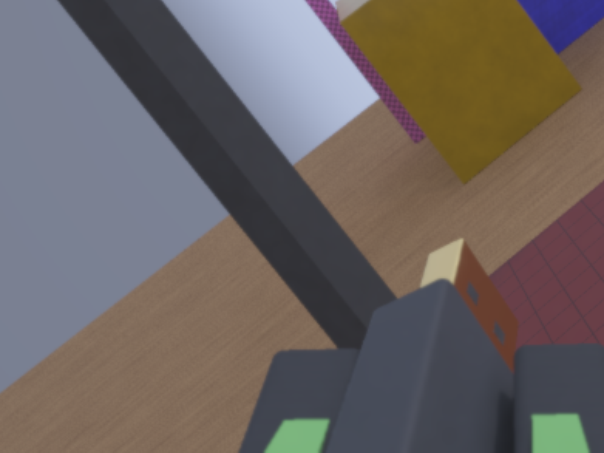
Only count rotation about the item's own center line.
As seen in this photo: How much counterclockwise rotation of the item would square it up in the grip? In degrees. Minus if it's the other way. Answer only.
-29
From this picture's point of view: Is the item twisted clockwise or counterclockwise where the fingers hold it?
Counterclockwise
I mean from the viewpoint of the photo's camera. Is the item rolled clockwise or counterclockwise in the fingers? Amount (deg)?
Counterclockwise, 29°
